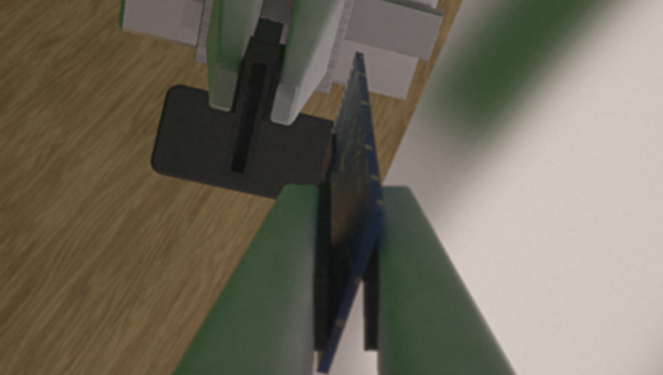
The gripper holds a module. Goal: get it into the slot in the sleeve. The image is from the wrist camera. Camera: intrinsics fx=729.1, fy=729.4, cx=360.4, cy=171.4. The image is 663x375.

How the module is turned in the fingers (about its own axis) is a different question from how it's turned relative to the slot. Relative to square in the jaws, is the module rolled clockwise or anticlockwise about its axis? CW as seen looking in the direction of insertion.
Clockwise
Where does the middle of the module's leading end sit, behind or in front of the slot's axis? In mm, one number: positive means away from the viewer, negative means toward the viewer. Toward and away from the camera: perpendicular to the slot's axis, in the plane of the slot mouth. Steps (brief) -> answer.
Leading end at [342, 108], slot at [247, 120]
Gap along the axis ≈ 2.0 mm
Pushed straight in, it lands at [342, 104]
Its miss has a component of 29.2 px toward the viewer
Scale that way ≈ 4.36 px/mm
Offset = 29.2 / 4.36 = 6.7 mm
Answer: -6.7
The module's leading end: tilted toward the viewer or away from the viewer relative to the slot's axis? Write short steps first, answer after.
If it were straight, the module would be seen about 25° from end-on
It's seen about 21° from end-on
Its back end leans 25 - 21 = 4° toward the viewer, so its leading end points away from the viewer
Answer: Away
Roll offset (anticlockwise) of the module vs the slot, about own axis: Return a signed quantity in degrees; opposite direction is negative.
-1
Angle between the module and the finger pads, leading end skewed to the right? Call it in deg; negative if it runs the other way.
-1
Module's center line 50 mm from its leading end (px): [346, 234]
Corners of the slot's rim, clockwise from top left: [253, 61], [267, 65], [242, 174], [229, 171]
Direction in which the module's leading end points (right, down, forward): [-0.04, -0.43, 0.90]
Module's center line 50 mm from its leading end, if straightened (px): [340, 256]
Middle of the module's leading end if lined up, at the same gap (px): [246, 124]
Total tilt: 5 degrees
